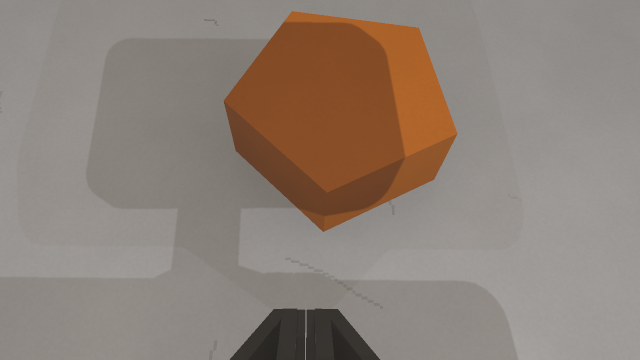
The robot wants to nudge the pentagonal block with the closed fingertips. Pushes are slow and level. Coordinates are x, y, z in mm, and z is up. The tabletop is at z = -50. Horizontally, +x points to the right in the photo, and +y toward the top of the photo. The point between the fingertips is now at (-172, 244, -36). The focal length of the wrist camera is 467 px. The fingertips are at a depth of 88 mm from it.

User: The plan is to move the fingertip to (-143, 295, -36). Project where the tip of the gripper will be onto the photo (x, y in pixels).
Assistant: (427, 122)

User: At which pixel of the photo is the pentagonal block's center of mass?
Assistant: (340, 114)

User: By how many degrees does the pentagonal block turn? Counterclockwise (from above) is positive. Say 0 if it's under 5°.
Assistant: 24
